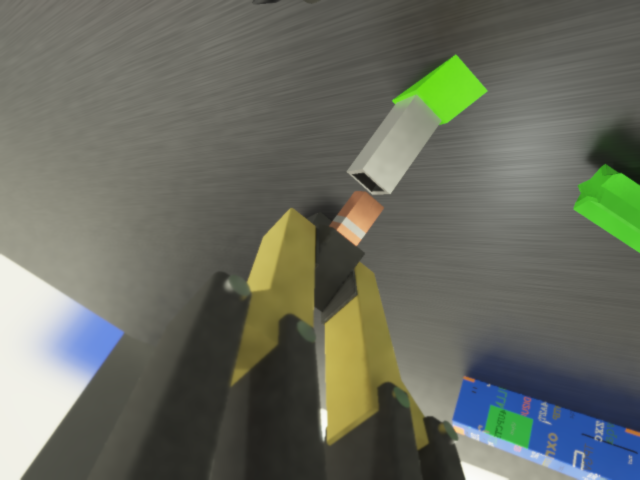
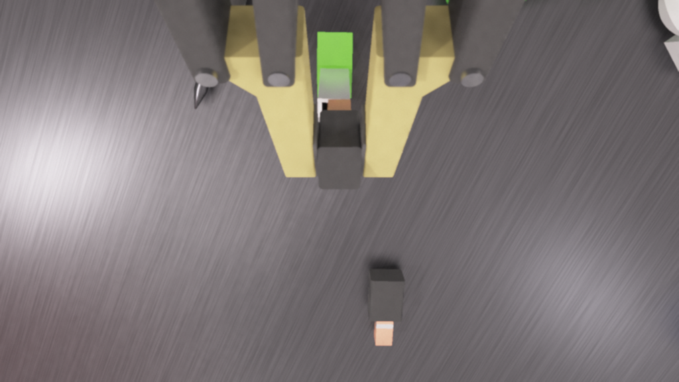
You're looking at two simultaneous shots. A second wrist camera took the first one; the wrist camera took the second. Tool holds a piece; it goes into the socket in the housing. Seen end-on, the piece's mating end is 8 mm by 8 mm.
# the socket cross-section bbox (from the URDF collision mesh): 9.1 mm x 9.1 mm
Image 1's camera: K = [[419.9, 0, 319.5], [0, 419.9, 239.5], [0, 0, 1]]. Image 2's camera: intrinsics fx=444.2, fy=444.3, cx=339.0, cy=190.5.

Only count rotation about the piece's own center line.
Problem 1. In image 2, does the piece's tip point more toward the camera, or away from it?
Away
